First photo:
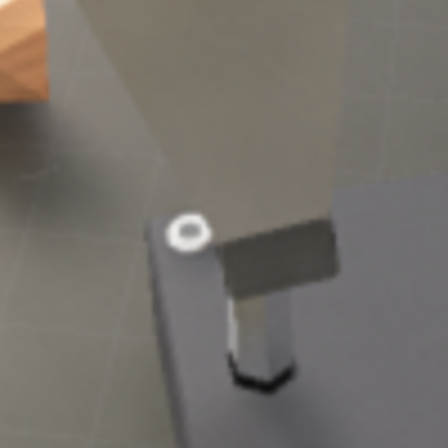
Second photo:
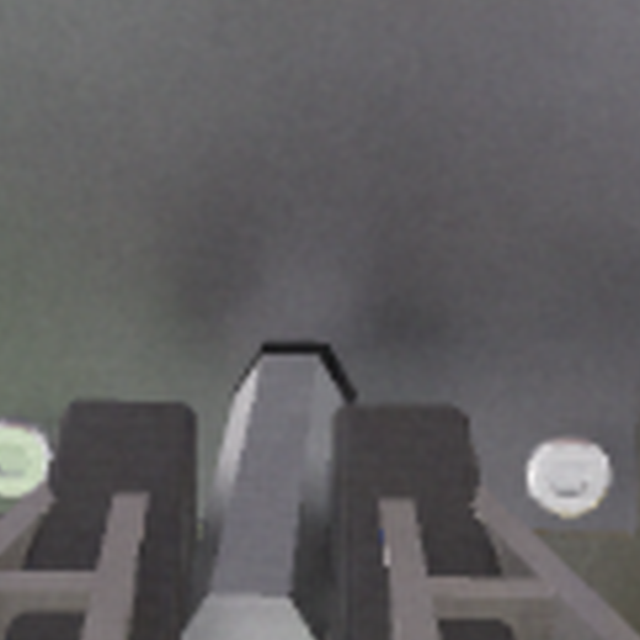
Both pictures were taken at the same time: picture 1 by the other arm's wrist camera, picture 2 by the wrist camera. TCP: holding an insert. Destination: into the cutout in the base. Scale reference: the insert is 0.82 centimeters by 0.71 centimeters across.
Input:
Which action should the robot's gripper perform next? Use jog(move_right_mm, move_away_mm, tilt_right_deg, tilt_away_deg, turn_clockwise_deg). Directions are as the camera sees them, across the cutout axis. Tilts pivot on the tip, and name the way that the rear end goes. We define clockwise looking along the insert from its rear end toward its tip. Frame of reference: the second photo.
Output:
jog(0.4, 0.0, 0, 0, 0)
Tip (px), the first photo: [261, 353]
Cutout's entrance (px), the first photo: [262, 364]
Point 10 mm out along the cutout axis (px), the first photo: [260, 311]
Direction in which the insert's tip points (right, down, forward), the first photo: [0.05, 0.83, 0.55]
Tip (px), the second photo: [289, 399]
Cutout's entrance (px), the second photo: [295, 394]
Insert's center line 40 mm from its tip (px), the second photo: [256, 602]
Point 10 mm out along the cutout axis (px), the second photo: [289, 433]
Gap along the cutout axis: 2 mm
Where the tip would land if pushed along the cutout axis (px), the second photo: [290, 393]
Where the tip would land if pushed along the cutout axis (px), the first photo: [262, 362]
